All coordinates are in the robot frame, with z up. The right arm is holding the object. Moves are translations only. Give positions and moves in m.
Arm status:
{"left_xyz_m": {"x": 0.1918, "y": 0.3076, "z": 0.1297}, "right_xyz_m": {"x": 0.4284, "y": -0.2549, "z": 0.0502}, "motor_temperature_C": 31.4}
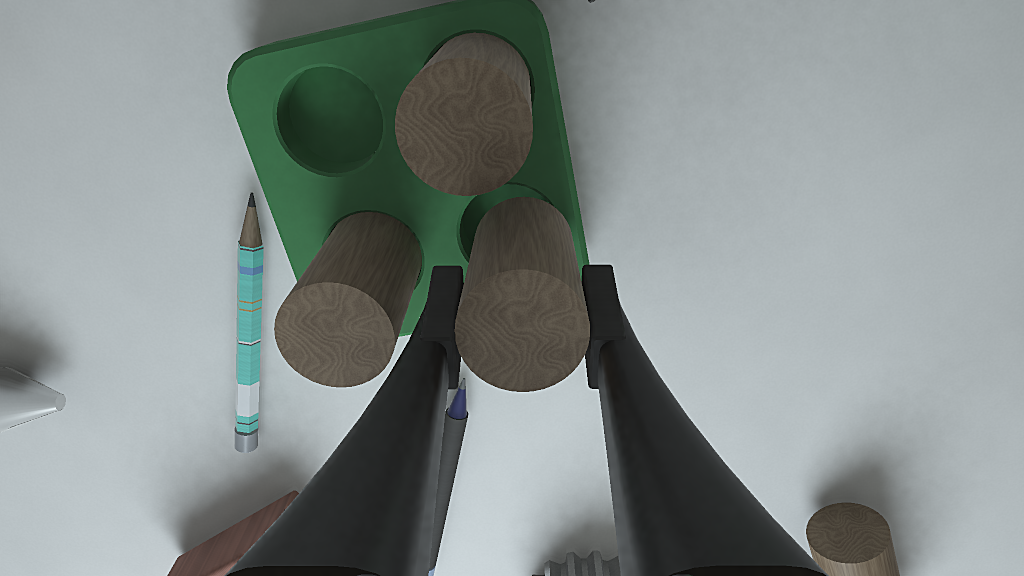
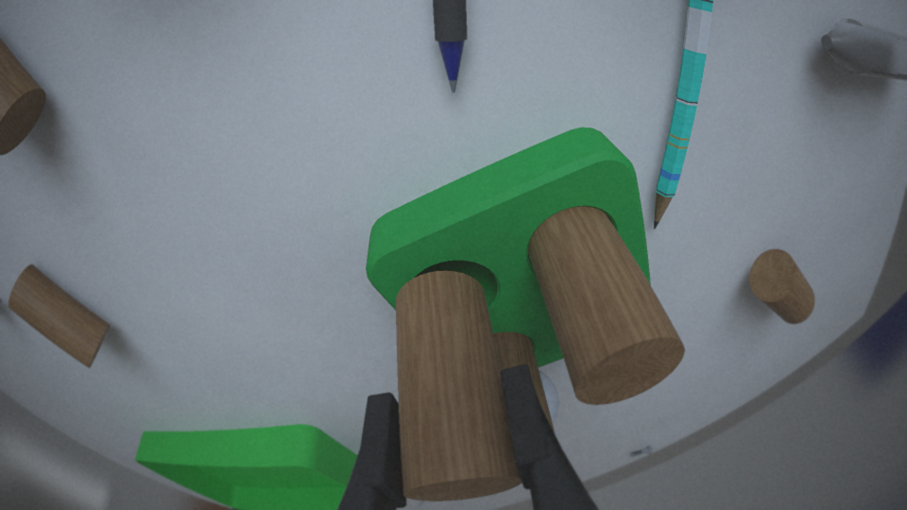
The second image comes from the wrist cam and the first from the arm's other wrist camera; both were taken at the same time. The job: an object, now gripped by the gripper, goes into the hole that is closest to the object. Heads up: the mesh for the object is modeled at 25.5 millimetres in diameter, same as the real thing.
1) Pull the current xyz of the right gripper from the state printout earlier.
{"x": 0.4284, "y": -0.2549, "z": 0.0502}
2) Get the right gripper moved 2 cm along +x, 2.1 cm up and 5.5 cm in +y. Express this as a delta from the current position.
{"x": 0.0200, "y": 0.0550, "z": 0.0210}
